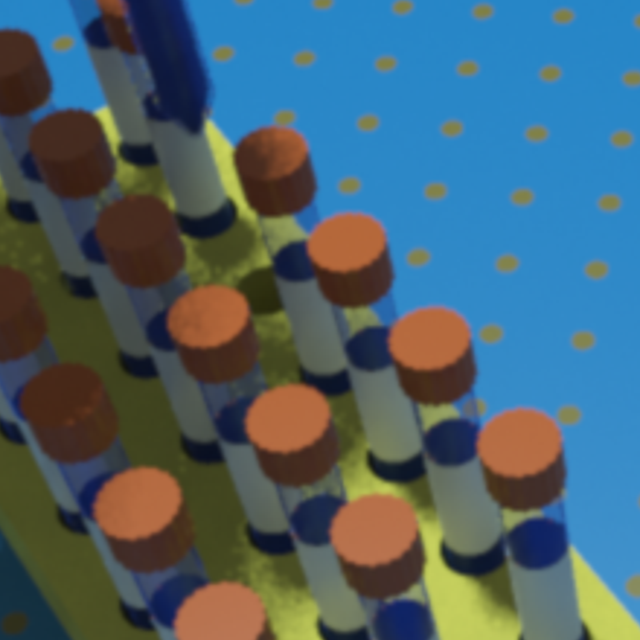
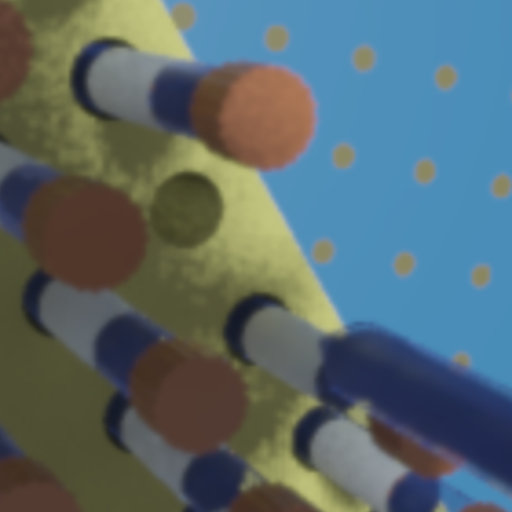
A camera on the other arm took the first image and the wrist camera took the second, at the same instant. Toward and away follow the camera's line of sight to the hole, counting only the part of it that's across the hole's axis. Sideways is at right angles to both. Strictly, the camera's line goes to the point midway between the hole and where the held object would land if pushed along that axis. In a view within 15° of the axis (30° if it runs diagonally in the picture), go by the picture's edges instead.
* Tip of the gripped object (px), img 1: [197, 133]
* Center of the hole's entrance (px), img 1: [267, 290]
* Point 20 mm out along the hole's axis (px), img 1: [240, 205]
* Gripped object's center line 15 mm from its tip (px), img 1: [171, 54]
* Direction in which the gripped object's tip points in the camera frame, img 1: [0.02, 0.60, 0.80]
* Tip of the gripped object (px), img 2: [326, 342]
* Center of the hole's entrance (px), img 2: [187, 210]
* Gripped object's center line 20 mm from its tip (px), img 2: [423, 394]
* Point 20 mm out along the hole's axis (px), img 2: [248, 237]
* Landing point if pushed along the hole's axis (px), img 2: [180, 263]
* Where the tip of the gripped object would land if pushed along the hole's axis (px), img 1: [259, 325]
